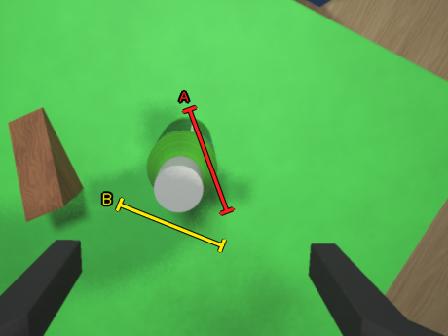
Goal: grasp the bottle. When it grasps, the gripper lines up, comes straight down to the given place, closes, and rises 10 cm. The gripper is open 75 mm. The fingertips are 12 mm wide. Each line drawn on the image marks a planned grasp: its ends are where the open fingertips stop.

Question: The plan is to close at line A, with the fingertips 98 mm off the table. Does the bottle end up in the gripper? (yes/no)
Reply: no
